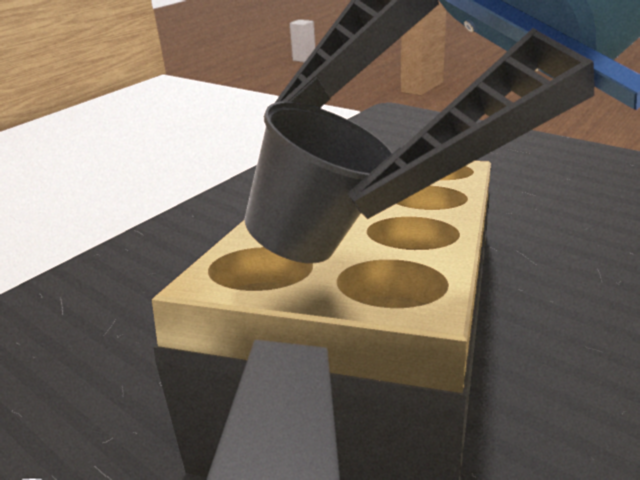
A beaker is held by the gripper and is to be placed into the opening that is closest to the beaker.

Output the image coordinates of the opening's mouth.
[260, 267]
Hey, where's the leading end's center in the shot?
[289, 233]
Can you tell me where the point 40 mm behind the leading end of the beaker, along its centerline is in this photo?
[331, 140]
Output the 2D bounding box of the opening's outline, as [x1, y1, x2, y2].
[207, 247, 312, 290]
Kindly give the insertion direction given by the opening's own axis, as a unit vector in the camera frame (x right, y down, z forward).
[0.02, 0.93, 0.37]
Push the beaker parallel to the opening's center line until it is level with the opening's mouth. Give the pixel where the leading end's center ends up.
[291, 272]
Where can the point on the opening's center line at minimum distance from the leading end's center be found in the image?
[258, 228]
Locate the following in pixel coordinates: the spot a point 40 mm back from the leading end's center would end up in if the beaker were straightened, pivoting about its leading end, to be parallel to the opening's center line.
[285, 126]
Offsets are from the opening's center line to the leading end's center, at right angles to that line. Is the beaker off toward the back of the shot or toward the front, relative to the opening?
Toward the front
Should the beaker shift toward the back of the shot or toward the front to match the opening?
Toward the back
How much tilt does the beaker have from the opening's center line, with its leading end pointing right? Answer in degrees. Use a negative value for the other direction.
-22.1
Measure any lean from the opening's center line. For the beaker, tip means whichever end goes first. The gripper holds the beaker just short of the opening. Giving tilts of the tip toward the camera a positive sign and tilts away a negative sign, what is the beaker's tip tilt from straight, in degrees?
-11.4°
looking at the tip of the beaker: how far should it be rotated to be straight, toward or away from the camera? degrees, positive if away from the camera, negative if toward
-11.4°
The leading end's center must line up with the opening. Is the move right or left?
Left
